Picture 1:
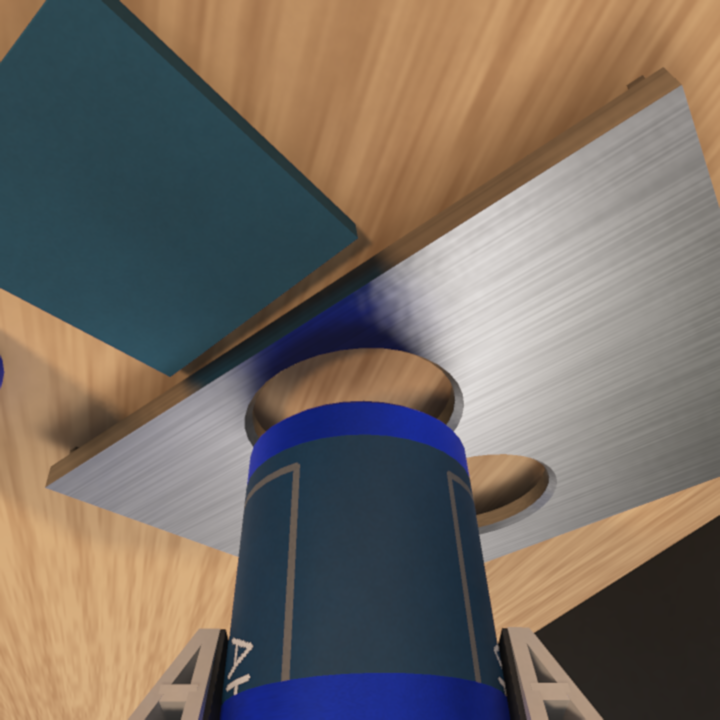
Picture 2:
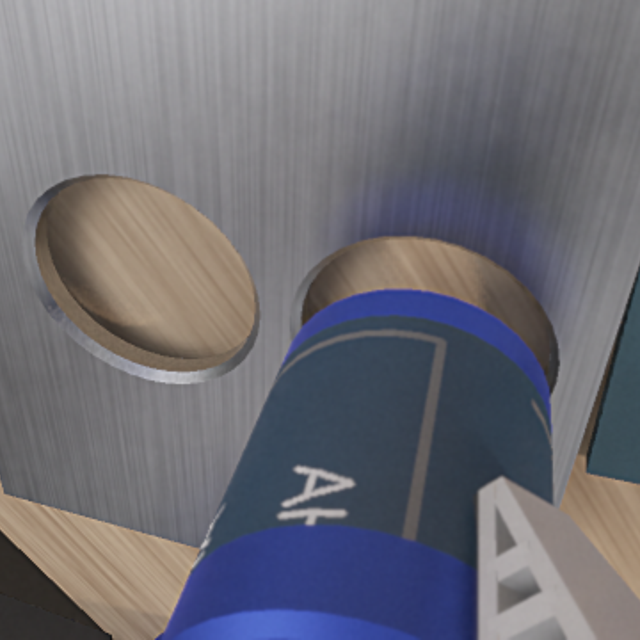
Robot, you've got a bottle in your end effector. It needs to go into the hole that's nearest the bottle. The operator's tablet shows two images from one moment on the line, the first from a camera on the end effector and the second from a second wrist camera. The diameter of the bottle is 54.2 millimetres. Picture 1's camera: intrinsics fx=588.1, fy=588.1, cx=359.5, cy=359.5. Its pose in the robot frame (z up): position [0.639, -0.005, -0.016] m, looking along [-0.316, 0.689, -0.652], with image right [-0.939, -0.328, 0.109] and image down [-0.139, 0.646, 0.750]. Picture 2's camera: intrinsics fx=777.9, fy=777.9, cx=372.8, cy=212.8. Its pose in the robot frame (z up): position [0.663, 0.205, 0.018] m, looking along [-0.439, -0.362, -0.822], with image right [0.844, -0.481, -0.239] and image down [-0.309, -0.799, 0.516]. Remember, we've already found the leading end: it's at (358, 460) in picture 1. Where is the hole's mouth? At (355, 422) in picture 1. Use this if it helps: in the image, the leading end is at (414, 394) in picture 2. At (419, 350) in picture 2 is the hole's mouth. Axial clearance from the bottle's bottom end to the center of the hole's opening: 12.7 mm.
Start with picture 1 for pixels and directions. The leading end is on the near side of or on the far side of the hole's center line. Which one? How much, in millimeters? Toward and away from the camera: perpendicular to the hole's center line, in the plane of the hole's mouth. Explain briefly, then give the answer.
Picture 1: leading end at (358, 460), hole at (355, 422)
Picture 2: leading end at (414, 394), hole at (419, 350)
Let g be the gap along the axis, d the offset away from picture 1's camera, and s the offset to the right in picture 1
s ≈ -0.6 mm
In picture 1 it looks 9.7 mm out along the axis: 0.82 g + 0.57 d = 9.7
In picture 2 it looks 1.4 mm across the axis (right is positive): -0.89 d - 0.46 s = 1.4
Solving: g = 12.7 mm, d = -1.3 mm
Answer: 1.3 mm to the near side

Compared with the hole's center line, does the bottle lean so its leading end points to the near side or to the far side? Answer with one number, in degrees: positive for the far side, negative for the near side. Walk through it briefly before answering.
If it were straight, the bottle would be seen about 59° from end-on
It's seen about 58° from end-on
Its back end leans 59 - 58 = 1° to the near side, so its leading end points to the far side
Answer: 1
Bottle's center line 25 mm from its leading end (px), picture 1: (360, 555)
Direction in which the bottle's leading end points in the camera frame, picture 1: [-0.02, -0.75, 0.66]
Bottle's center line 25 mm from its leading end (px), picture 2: (395, 490)
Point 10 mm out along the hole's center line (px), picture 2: (410, 383)
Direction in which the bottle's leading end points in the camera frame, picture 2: [0.18, -0.47, 0.86]
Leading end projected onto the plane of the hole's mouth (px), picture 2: (425, 352)
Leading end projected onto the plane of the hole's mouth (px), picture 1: (353, 419)

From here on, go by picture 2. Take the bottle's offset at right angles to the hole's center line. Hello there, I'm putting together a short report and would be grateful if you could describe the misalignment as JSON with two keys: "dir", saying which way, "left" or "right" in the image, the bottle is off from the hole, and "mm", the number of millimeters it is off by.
{"dir": "right", "mm": 1.4}

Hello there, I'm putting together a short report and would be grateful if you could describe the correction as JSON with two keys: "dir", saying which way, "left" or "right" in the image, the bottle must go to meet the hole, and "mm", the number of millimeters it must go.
{"dir": "left", "mm": 1.4}
